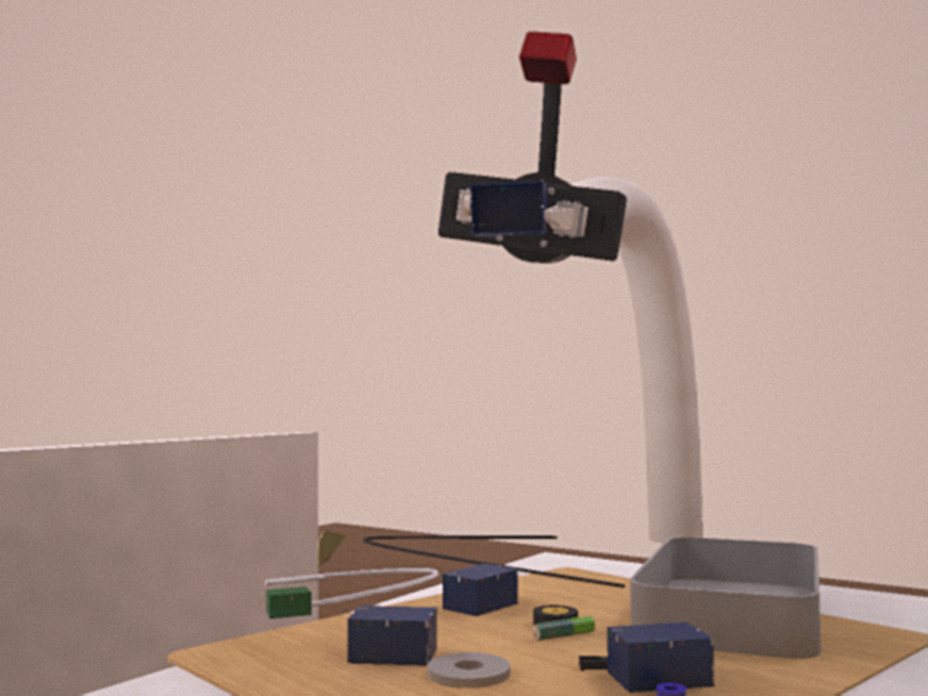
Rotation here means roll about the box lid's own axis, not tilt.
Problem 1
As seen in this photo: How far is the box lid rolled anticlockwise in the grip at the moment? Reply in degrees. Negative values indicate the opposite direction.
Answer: 10
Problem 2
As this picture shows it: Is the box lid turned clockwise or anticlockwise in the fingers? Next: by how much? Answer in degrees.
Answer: 10° anticlockwise
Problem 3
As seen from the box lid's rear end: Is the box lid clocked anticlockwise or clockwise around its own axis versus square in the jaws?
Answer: Clockwise
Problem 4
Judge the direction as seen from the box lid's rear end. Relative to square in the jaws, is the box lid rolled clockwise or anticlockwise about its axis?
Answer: Clockwise
